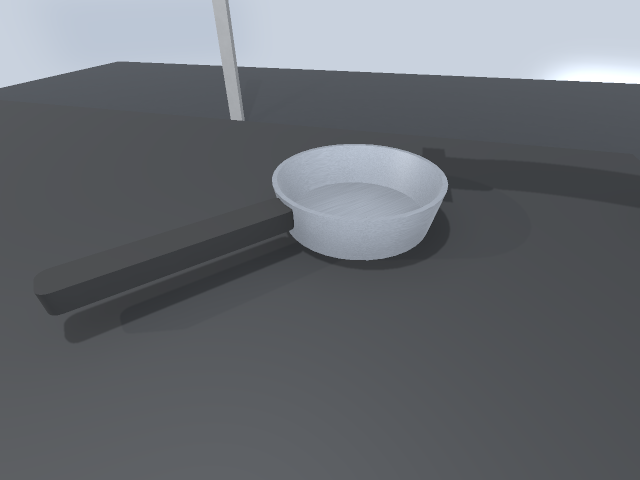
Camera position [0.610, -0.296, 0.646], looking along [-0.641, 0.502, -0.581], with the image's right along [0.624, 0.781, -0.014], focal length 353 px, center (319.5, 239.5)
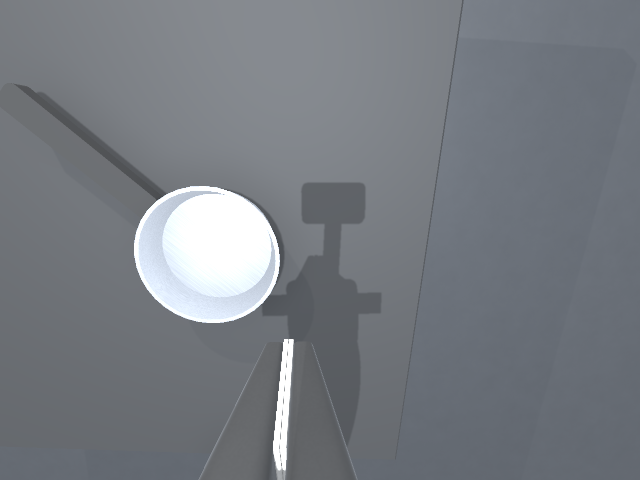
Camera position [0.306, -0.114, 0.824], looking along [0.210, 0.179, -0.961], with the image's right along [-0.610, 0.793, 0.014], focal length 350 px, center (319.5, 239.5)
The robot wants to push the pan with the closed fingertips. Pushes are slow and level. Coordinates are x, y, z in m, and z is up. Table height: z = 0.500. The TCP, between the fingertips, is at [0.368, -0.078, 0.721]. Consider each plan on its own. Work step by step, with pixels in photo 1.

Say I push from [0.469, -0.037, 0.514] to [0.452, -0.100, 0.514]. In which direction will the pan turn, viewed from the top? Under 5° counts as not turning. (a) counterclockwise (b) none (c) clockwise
Center of mass: [342, 207]
Path: [457, 178] to [391, 194]
The line of the push goes through the center of mass.
That leaves almost no lever to turn it.
Answer: b

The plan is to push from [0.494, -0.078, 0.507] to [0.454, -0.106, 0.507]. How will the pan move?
Center of mass: [342, 207]
Path: [453, 213] to [388, 205]
Looking along the push, its line passes 0.022 m right of the center of mass.
Pushing on the right turns it counterclockwise.
Answer: It slides, and turns counterclockwise by about 10° (seen from above).
